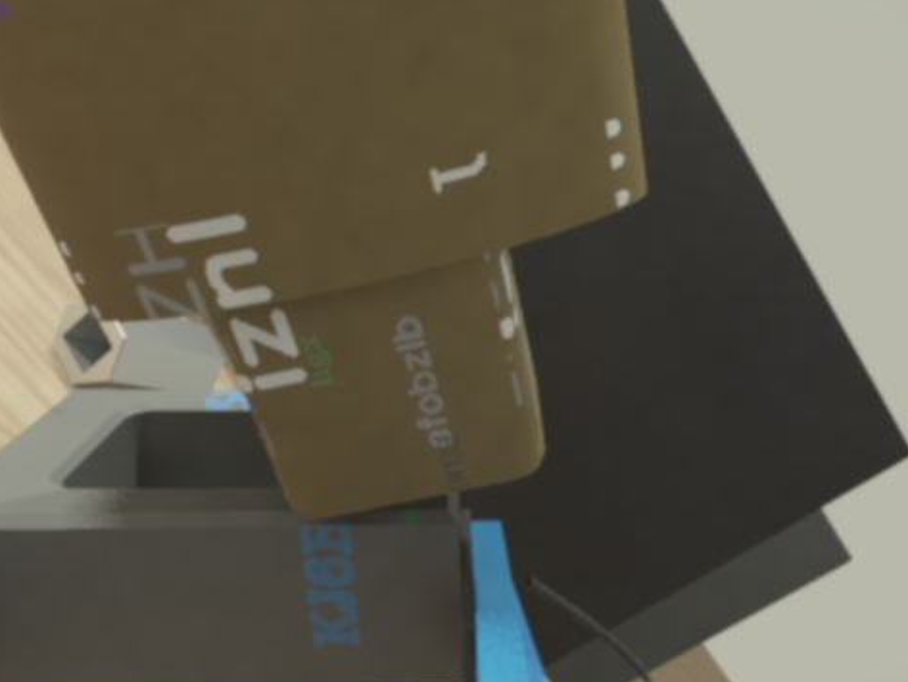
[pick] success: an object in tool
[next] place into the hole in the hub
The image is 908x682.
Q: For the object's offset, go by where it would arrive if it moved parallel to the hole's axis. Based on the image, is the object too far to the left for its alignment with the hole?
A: No
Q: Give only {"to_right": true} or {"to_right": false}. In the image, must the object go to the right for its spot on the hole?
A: {"to_right": false}
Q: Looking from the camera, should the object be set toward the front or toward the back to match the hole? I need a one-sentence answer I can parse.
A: It should be set toward the back.
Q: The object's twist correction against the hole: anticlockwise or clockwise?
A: The twist correction is anticlockwise.
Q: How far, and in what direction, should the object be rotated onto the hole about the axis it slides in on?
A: 3 degrees counterclockwise
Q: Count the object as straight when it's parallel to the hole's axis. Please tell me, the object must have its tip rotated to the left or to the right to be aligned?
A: To the left.
